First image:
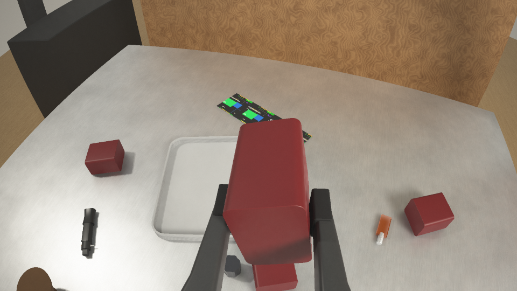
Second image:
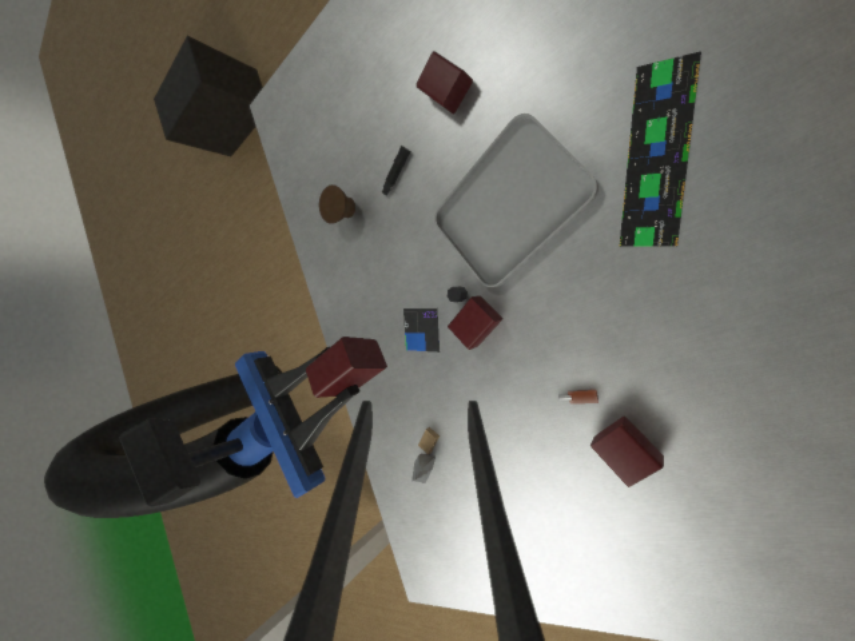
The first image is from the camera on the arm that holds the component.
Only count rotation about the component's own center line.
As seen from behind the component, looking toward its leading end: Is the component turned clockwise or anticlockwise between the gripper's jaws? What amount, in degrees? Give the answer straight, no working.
11° anticlockwise
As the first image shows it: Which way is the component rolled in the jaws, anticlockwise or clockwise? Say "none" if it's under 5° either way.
Anticlockwise
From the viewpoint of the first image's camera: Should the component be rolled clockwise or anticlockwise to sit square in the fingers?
Clockwise
